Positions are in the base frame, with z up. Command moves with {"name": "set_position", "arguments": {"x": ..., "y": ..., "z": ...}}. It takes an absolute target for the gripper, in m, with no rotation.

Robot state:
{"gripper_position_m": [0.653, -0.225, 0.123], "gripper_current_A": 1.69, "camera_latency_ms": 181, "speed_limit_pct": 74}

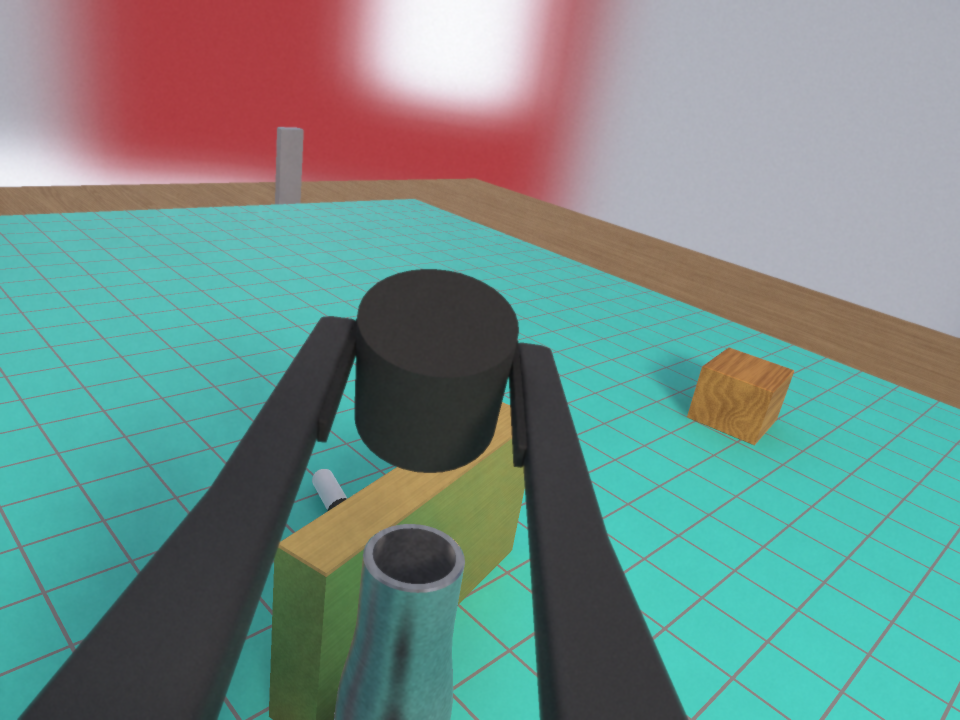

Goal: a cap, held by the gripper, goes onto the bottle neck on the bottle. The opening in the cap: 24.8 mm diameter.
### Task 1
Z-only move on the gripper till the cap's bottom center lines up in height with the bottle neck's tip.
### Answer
{"name": "set_position", "arguments": {"x": 0.653, "y": -0.225, "z": 0.086}}
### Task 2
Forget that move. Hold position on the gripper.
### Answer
{"name": "set_position", "arguments": {"x": 0.653, "y": -0.225, "z": 0.123}}
